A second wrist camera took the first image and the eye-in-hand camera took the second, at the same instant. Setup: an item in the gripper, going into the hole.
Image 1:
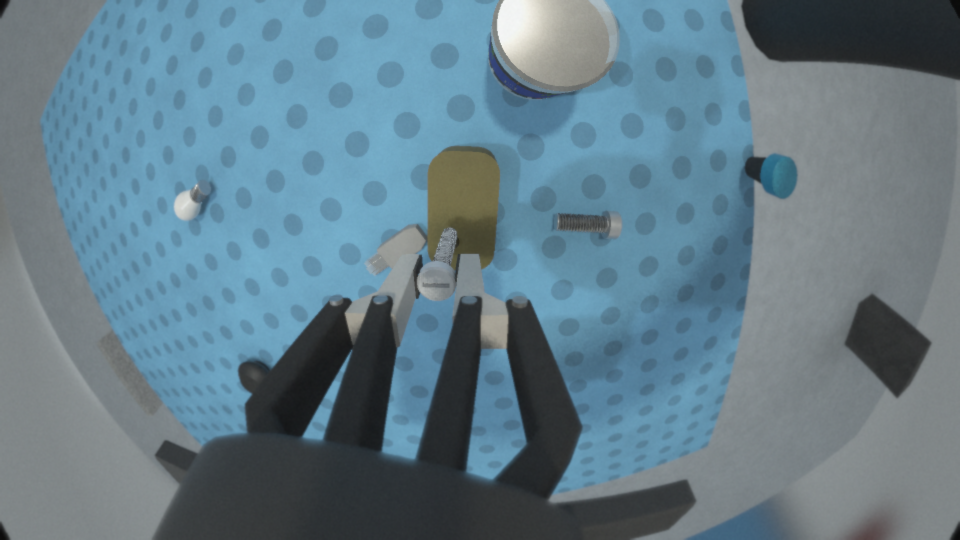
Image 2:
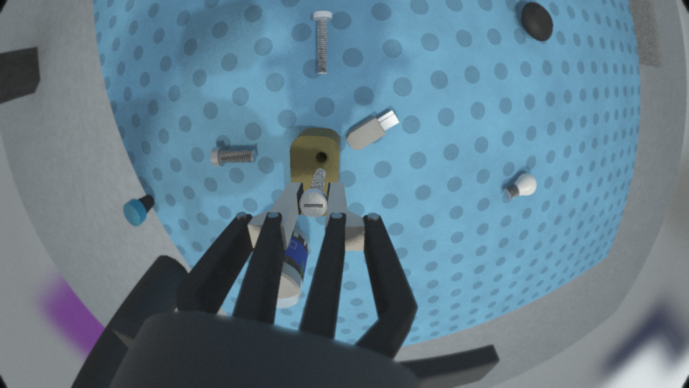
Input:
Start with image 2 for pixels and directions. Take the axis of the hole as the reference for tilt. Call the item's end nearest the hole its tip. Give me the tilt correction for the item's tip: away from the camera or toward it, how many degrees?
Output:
Toward the camera, 2°
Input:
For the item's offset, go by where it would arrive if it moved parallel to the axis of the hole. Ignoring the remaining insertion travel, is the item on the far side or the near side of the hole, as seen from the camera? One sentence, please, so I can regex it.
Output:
It is on the far side.
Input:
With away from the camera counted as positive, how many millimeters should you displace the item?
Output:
-8.3 mm
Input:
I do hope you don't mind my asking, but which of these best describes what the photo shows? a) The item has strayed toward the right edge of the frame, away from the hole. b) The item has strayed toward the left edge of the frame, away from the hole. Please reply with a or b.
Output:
a
